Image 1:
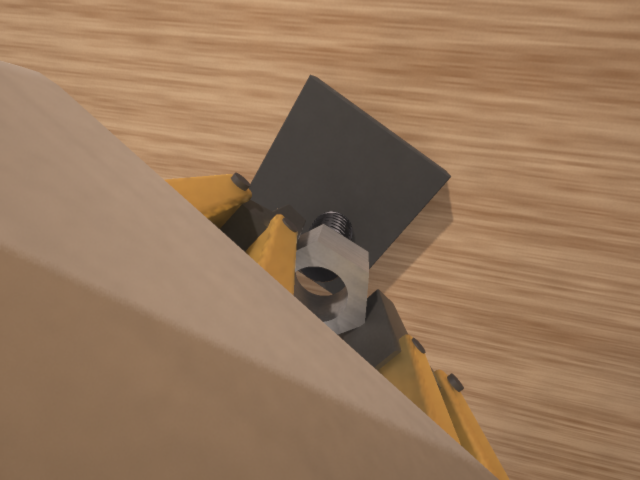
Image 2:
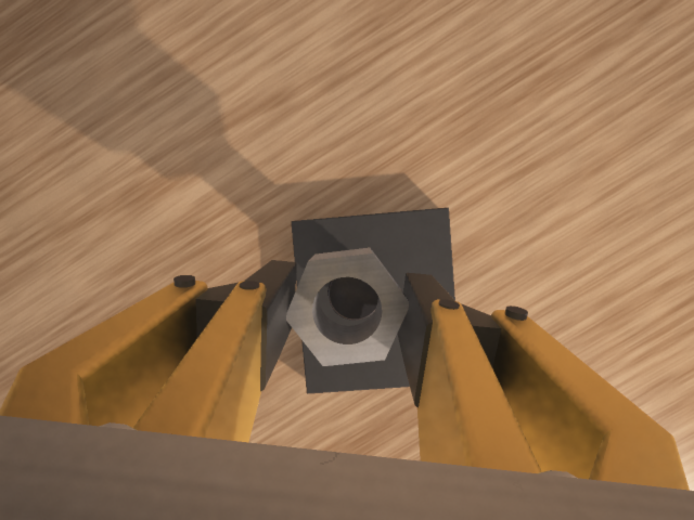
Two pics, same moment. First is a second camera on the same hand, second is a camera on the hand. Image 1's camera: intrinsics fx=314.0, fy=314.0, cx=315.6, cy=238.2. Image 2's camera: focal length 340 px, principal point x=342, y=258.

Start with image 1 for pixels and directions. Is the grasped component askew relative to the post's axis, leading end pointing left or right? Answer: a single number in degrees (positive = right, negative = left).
-2
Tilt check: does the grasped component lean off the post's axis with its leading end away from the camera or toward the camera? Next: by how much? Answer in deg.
4 deg away
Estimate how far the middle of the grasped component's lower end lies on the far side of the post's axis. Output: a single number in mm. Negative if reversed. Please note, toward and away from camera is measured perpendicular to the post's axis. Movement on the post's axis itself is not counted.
0.5
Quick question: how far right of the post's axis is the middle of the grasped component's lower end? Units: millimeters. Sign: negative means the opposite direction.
2.2
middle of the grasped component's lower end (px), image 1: x=322, y=271
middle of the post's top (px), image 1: x=319, y=261
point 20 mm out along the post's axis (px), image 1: x=308, y=289
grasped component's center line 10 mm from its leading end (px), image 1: x=318, y=284
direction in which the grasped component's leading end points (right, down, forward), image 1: [0.14, -0.35, 0.93]
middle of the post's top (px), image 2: x=354, y=294
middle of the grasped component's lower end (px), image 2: x=348, y=297
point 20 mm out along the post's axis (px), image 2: x=355, y=304
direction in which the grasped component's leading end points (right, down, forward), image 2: [0.04, -0.13, 0.99]
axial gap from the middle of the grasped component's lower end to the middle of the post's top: 5.4 mm
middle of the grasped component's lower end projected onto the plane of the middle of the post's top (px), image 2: x=348, y=294
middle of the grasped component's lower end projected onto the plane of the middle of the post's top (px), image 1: x=324, y=264
